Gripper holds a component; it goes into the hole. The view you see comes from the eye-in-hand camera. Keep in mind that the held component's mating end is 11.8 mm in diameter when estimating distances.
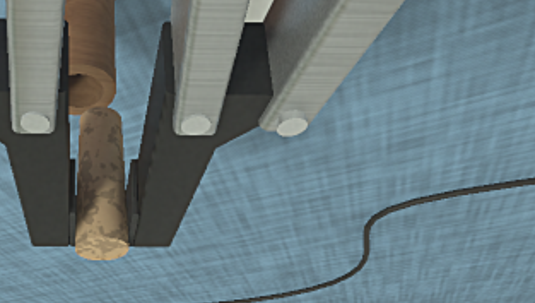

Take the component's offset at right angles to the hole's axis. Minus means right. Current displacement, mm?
-5.5 mm

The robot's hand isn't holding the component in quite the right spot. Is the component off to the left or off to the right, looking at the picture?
It's off to the right.
